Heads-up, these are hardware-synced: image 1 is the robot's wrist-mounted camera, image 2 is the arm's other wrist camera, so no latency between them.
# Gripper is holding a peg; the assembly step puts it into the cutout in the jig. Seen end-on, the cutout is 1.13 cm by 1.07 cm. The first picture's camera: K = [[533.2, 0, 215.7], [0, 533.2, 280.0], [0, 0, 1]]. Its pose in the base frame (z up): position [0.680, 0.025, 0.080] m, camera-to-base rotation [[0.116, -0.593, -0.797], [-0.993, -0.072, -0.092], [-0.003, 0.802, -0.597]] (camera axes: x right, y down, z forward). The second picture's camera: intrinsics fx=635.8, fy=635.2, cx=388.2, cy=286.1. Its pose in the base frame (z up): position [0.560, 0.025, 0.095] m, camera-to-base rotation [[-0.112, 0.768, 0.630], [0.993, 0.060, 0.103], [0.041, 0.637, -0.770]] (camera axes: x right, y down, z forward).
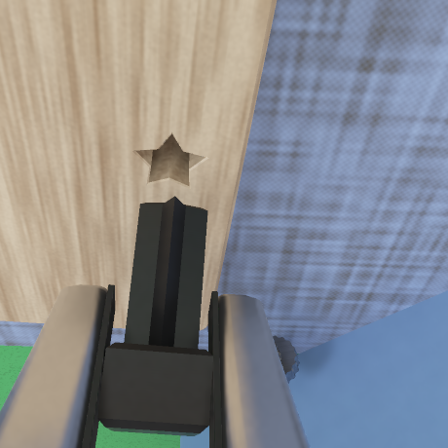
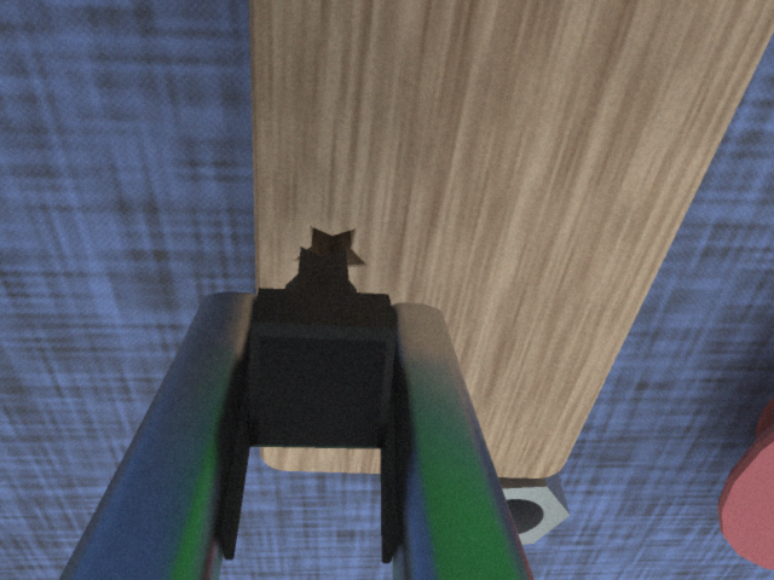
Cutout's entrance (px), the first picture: (170,164)
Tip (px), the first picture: (174,209)
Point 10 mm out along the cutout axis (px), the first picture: (166,208)
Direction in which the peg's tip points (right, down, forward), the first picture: [0.06, -0.95, 0.32]
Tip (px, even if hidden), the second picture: (321,275)
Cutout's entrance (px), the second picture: (330,253)
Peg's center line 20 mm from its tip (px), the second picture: (321,333)
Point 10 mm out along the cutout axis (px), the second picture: (328,293)
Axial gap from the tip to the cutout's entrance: 8.2 mm
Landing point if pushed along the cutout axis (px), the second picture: (323,242)
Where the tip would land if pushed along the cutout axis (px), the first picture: (176,173)
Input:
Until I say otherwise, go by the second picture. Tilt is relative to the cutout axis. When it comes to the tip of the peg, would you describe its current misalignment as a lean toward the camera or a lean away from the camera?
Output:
Away
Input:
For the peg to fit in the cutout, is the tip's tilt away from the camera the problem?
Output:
Yes
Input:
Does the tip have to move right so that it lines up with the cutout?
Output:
Yes
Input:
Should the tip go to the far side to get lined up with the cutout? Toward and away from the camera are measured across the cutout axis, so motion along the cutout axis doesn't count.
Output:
Yes
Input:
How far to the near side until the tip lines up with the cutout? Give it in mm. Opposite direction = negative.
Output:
-1.9
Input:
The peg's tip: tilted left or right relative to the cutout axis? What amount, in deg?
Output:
1.3 deg left
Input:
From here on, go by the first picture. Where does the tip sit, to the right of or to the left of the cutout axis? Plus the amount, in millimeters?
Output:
1.2 mm right
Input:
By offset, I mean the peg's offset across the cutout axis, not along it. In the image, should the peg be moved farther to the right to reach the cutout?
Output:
No
